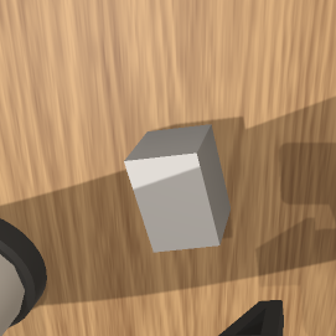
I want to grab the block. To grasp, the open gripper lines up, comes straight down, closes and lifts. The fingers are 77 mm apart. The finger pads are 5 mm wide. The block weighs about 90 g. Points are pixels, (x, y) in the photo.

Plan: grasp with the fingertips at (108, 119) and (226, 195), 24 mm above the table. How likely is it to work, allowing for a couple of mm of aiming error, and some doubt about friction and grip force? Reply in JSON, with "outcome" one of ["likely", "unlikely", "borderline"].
{"outcome": "borderline"}
